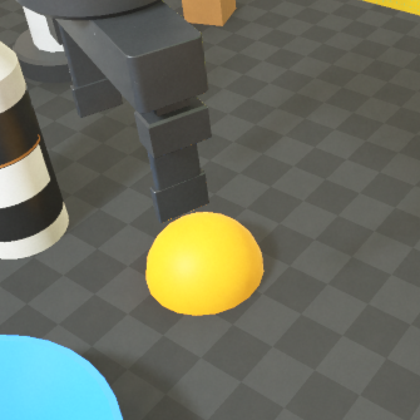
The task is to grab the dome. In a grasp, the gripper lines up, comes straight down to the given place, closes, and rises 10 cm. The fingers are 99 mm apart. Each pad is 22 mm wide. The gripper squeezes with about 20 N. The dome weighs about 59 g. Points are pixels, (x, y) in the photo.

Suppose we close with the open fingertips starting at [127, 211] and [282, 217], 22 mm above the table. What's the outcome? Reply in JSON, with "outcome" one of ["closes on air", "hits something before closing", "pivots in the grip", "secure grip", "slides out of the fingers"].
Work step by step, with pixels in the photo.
Way in: clear.
The fingers overlap it by 10 mm from their tips.
They meet a corner or a slope.
That's too steep for friction to hold.
Answer: {"outcome": "slides out of the fingers"}
